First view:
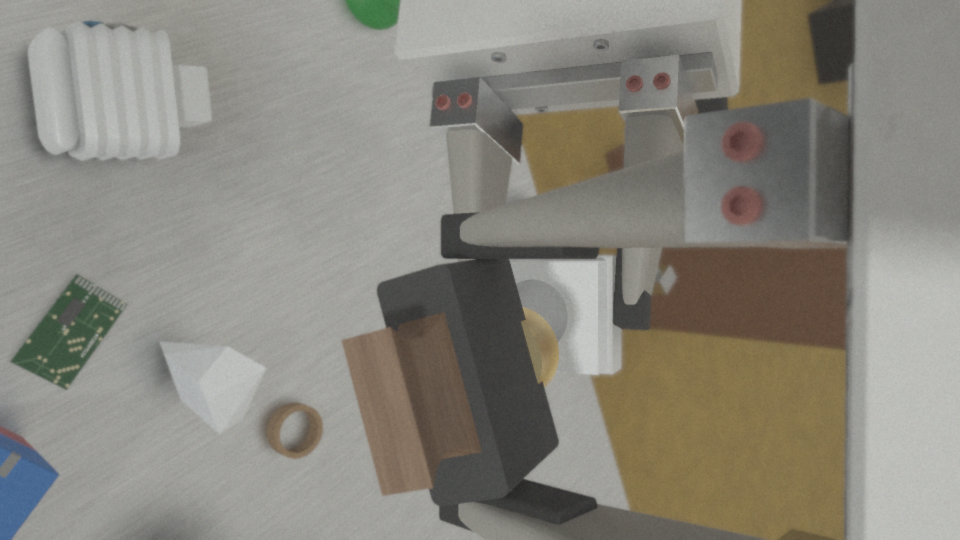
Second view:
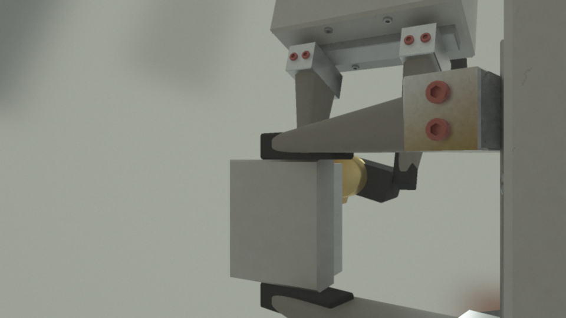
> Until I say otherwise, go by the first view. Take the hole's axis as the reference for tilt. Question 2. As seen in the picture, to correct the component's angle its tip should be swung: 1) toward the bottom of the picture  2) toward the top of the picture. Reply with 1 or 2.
1
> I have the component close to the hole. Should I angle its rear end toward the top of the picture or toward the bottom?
Top
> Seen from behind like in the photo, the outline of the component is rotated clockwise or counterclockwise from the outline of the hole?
counterclockwise
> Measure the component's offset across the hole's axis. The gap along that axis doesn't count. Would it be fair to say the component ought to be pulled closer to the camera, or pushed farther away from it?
pushed
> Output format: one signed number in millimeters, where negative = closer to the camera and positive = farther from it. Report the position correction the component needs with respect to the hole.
11.5
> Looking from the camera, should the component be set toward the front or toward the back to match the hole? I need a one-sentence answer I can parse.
It should be set toward the back.
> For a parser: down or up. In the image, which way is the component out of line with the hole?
down
